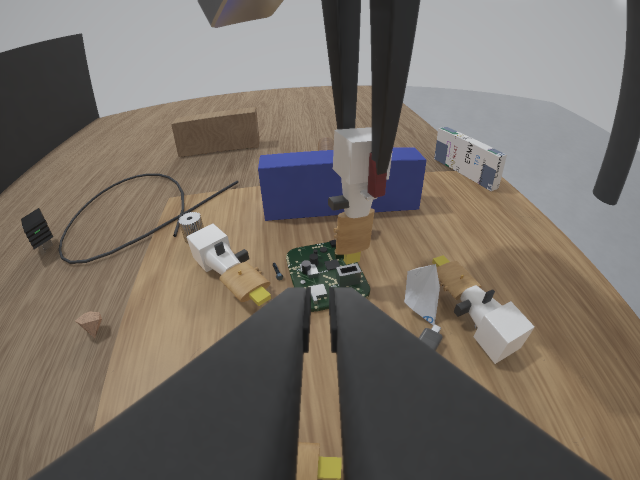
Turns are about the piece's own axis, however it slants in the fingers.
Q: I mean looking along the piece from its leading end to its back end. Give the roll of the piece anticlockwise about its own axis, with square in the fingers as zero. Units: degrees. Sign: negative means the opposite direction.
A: 5

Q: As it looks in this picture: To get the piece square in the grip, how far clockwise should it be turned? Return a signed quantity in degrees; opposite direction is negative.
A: -5

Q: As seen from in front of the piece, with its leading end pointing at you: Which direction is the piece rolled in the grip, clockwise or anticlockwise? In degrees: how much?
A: anticlockwise, 5°
